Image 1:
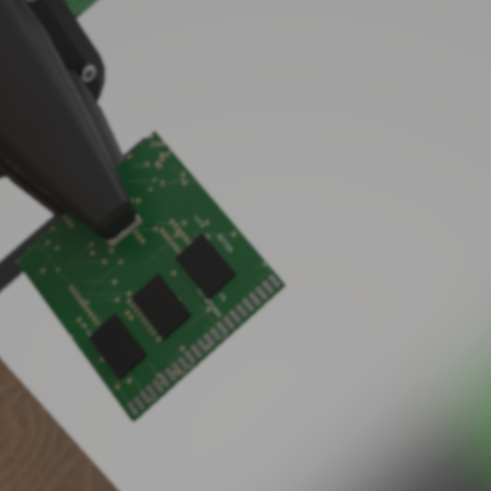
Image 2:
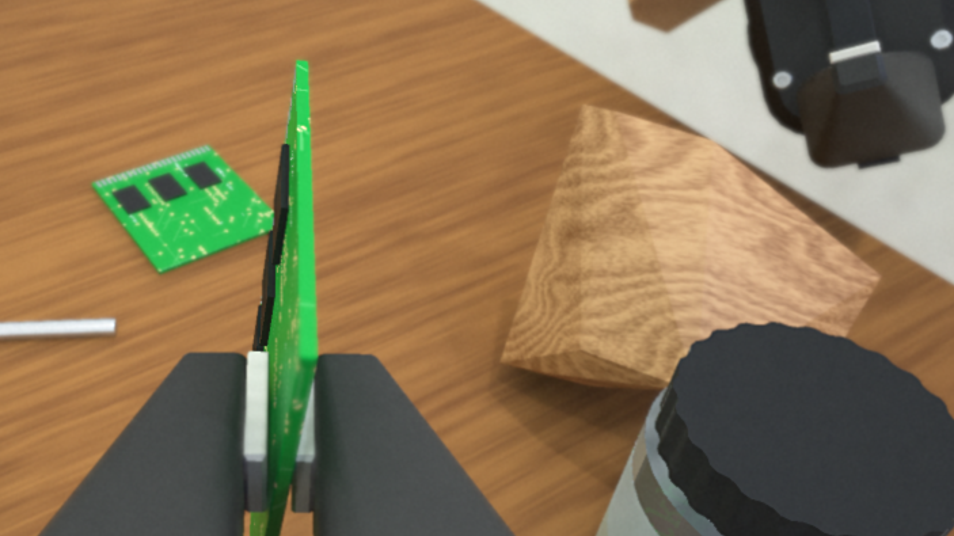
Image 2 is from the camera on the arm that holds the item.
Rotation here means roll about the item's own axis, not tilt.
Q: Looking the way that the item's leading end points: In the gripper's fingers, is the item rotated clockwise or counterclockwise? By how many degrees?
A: Clockwise, 7°
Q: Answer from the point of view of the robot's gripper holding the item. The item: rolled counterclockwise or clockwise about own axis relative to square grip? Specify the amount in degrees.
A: Clockwise, 7°
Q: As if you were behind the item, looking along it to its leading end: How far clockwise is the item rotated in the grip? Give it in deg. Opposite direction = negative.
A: +7
